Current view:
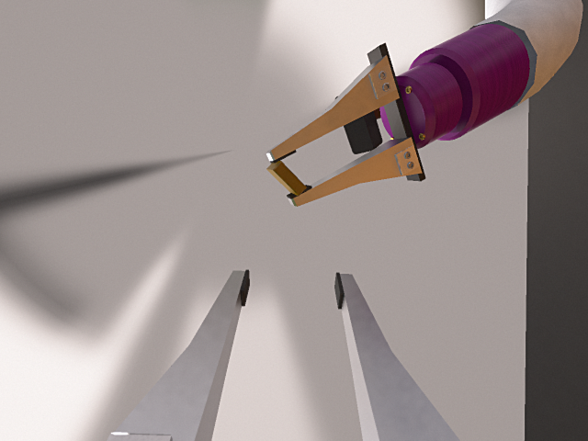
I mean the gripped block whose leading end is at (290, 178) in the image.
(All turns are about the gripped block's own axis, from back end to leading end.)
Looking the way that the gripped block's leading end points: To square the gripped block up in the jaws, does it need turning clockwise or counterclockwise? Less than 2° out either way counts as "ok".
Counterclockwise
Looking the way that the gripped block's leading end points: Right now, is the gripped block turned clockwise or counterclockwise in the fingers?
Clockwise
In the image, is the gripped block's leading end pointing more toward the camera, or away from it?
Toward
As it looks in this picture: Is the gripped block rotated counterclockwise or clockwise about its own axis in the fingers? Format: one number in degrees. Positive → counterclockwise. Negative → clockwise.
20
